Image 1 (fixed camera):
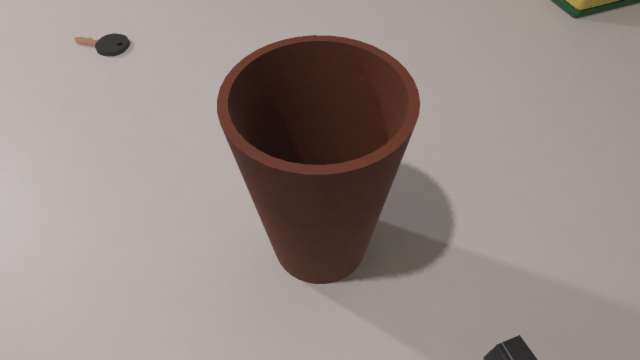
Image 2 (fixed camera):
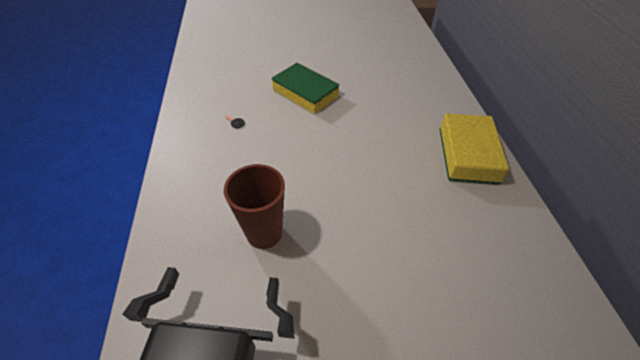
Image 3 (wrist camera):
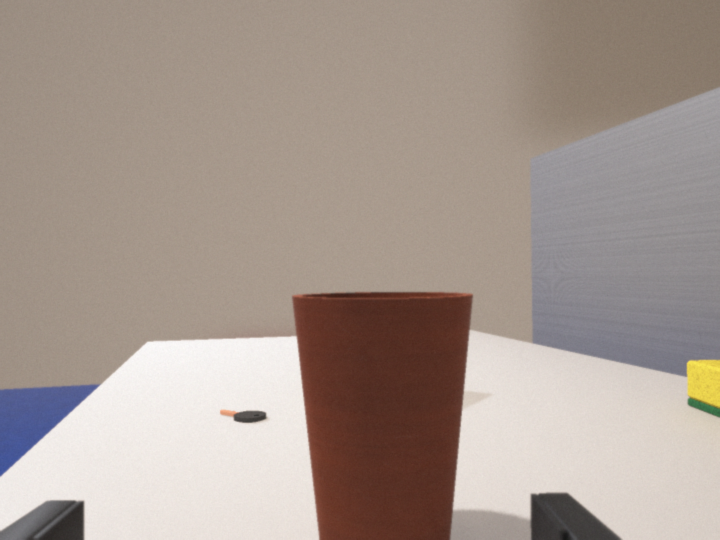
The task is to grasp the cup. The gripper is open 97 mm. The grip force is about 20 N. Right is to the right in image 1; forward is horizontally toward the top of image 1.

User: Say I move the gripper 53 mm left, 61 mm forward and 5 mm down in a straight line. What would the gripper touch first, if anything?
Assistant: The cup
